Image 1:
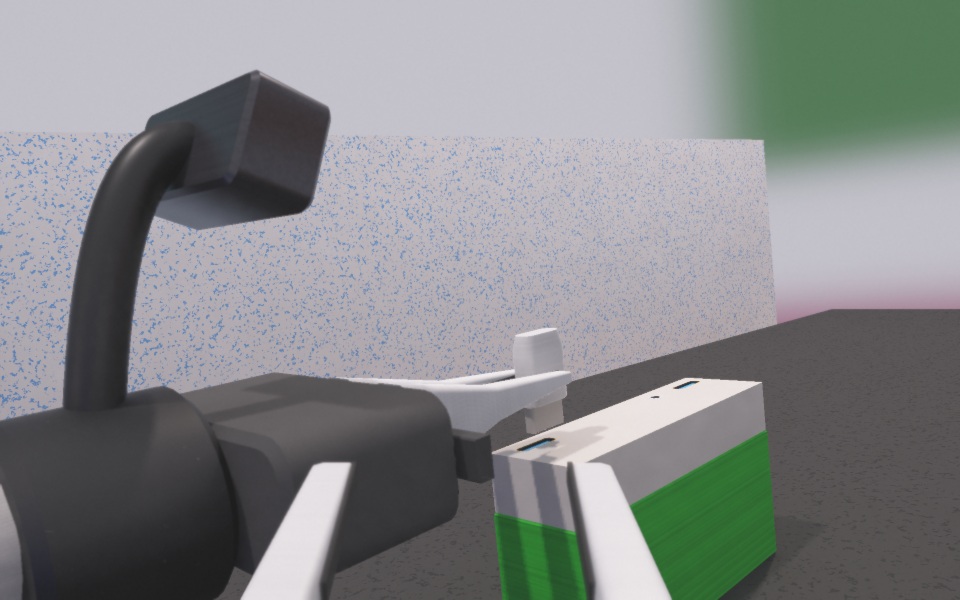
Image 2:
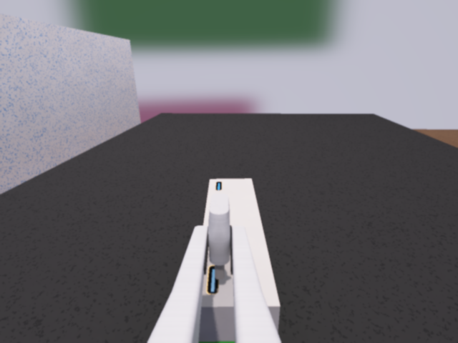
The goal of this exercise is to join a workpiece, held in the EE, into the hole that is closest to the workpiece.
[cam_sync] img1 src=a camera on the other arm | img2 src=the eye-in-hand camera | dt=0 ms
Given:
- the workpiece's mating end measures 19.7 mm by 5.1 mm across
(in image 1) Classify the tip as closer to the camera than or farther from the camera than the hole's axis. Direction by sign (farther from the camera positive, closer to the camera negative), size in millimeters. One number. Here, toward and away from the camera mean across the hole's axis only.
-0.9
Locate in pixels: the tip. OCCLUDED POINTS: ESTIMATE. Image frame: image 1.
[545, 427]
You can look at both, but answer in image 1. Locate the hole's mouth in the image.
[536, 444]
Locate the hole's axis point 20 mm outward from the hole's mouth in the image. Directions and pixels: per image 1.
[531, 395]
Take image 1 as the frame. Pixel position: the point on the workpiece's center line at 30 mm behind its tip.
[538, 354]
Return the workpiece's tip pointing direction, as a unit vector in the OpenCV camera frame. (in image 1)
[0.10, 0.99, 0.09]
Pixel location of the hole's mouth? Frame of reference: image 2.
[213, 278]
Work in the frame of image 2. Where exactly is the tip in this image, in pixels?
[220, 265]
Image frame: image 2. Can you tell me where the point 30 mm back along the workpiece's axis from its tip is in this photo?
[219, 218]
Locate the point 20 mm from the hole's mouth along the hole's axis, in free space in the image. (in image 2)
[211, 248]
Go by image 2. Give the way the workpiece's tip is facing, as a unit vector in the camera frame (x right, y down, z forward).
[0.00, 0.93, 0.38]
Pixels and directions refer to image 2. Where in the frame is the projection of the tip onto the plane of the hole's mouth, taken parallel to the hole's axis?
[220, 275]
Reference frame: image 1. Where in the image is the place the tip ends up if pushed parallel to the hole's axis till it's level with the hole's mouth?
[547, 444]
